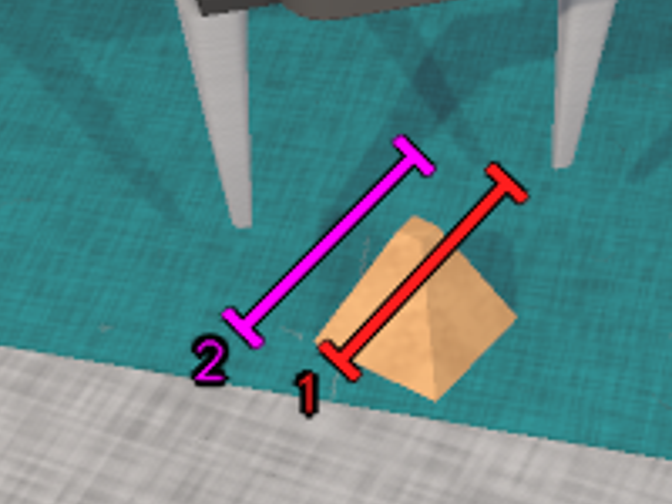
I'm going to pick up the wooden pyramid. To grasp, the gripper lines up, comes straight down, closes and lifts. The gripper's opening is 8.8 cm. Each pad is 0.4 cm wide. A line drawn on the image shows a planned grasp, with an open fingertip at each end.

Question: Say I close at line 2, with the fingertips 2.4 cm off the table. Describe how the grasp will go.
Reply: The fingers miss it, and close on air.
